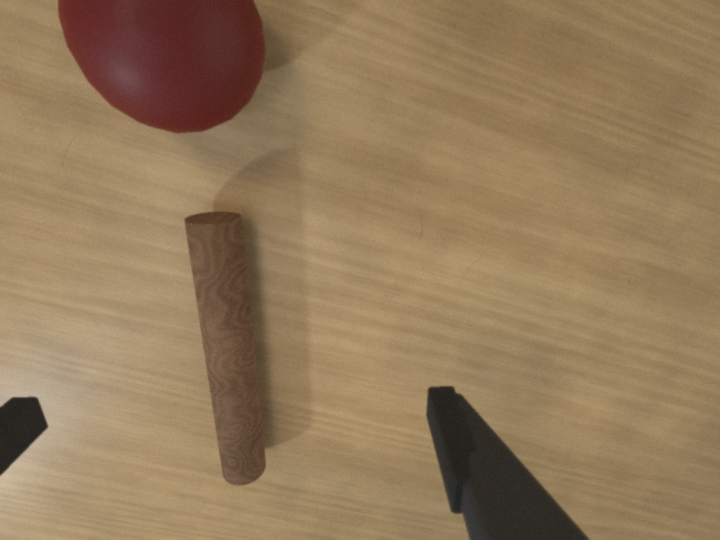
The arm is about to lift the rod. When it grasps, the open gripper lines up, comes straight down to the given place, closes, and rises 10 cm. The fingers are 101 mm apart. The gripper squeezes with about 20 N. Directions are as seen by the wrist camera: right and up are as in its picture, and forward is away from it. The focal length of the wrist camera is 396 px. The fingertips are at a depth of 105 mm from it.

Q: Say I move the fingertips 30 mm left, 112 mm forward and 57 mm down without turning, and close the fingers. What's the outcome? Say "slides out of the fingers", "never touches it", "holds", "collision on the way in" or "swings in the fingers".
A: holds

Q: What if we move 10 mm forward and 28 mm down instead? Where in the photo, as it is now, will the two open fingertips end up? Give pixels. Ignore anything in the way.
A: (73, 496) and (420, 485)

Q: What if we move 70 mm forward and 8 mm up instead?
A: (170, 336) and (399, 330)
